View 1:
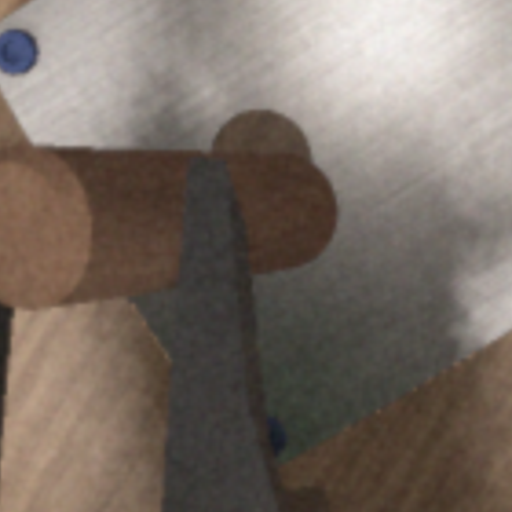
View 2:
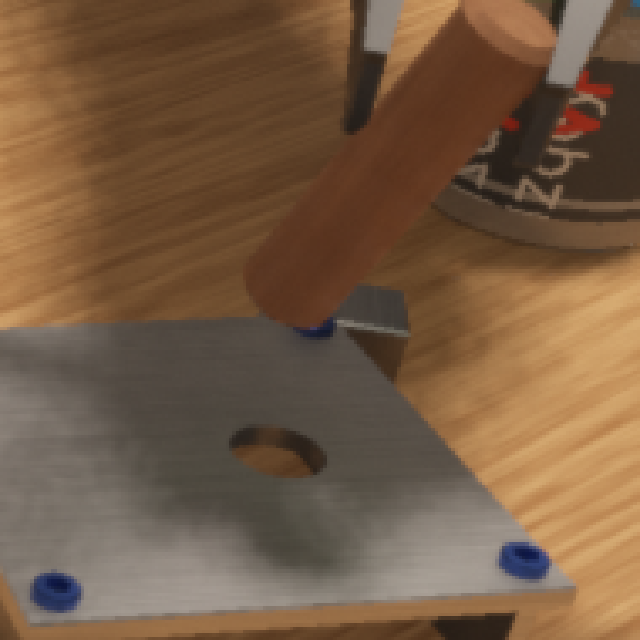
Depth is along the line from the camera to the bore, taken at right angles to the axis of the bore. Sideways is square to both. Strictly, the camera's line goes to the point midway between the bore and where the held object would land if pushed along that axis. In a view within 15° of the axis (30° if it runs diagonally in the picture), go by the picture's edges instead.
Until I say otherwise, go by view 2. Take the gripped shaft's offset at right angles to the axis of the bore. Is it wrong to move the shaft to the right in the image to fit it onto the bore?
No

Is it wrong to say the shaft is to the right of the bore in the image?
Yes

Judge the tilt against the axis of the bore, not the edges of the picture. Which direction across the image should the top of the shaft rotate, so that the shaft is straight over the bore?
Left

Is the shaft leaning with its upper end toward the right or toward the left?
Its upper end is leaning toward the right.

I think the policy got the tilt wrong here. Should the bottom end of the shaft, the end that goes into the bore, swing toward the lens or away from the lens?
toward

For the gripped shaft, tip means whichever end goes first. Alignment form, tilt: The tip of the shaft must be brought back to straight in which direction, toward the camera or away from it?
The tip must be brought back 6.4° toward the camera.

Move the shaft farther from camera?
No

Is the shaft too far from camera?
Yes
